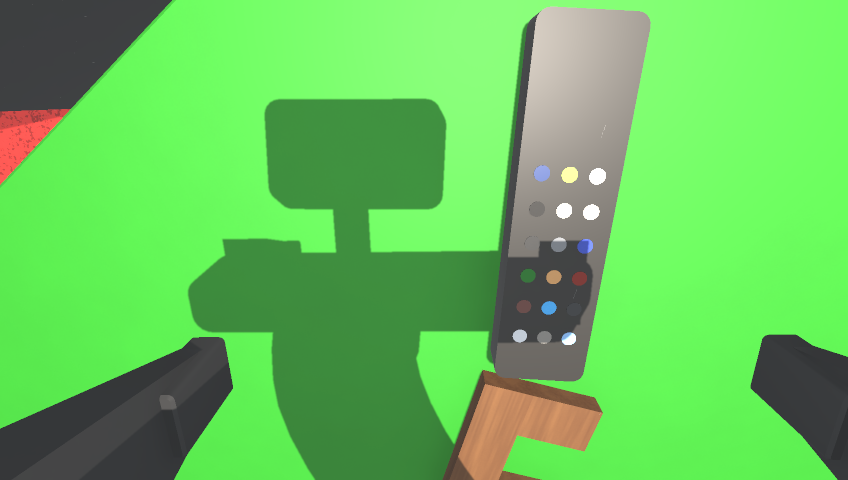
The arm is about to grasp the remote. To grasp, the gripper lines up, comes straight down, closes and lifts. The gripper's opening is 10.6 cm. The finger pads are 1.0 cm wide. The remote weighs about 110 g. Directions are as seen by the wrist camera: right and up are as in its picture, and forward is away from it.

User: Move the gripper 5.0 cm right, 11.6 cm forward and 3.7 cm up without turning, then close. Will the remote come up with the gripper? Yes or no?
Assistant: Yes
